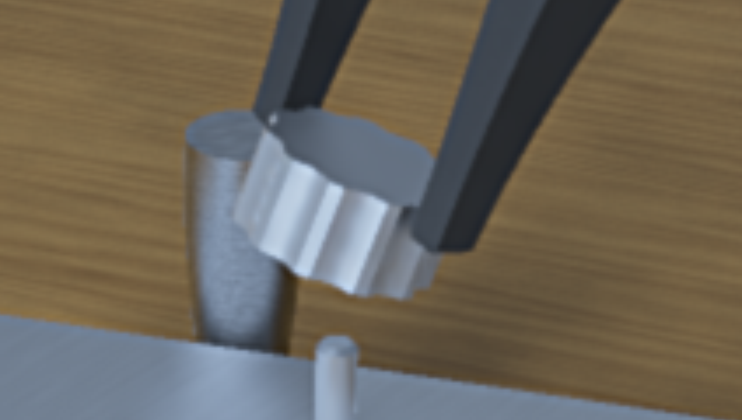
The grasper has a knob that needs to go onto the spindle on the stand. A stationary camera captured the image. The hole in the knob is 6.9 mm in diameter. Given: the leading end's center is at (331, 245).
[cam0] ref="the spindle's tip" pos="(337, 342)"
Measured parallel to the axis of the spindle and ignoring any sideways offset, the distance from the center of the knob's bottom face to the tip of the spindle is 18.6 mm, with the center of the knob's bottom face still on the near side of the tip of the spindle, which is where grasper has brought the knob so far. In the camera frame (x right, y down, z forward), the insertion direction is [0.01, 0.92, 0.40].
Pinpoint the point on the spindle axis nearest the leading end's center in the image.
(340, 235)
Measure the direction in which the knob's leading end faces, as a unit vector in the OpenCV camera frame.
[-0.31, 0.88, 0.35]
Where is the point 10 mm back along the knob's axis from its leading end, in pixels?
(353, 188)
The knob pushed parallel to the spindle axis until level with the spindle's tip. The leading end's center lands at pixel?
(328, 352)
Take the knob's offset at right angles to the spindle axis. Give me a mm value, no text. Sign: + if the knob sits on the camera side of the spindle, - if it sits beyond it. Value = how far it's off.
3.6
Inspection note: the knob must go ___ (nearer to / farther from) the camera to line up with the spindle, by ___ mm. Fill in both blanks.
Farther from, 3.6 mm
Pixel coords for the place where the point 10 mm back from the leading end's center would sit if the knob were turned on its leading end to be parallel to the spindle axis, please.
(333, 186)
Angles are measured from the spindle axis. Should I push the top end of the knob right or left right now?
Left
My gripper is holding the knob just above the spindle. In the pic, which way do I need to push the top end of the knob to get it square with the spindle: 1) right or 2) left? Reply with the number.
2
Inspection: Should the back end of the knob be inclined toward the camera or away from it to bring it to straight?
The back end should be inclined 3.9° toward the camera.
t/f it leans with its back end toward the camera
false
